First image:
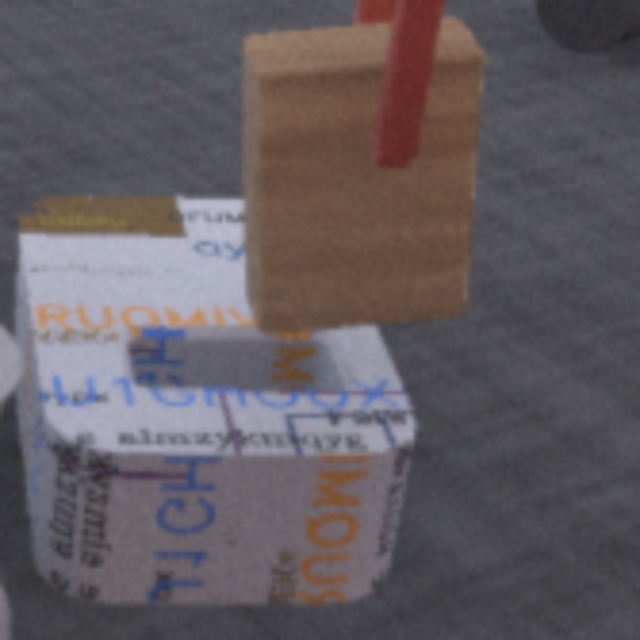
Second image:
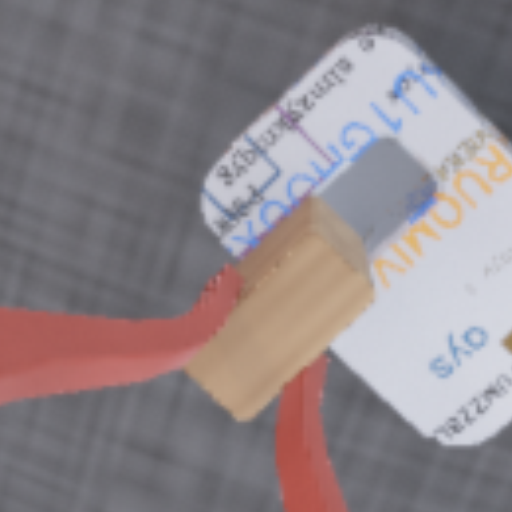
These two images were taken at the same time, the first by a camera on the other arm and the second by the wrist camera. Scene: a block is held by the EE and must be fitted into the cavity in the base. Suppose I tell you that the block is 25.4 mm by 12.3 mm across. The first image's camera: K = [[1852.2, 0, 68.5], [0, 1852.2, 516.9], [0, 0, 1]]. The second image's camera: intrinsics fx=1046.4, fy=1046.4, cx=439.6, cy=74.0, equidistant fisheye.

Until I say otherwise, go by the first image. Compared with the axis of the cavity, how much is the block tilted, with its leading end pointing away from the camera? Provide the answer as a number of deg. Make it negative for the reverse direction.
1.7
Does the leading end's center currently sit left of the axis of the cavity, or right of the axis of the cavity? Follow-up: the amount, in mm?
13.4 mm right
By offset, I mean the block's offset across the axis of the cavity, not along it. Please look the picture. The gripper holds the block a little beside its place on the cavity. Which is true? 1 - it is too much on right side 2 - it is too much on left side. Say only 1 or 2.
1
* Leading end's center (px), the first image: (353, 302)
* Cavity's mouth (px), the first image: (235, 357)
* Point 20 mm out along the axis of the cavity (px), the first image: (254, 212)
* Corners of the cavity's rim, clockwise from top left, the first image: (124, 329), (327, 332), (349, 386), (136, 383)
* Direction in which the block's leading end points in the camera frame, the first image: [0.06, 0.81, 0.58]
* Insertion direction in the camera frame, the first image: [-0.06, 0.82, 0.58]
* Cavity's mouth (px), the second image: (357, 214)
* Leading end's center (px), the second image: (283, 272)
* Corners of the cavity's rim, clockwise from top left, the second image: (272, 238), (386, 130), (443, 188), (328, 294)
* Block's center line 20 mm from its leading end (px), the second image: (280, 304)
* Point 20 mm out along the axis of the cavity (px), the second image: (351, 248)
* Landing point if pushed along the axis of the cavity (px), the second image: (289, 255)
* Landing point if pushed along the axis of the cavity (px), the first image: (342, 369)
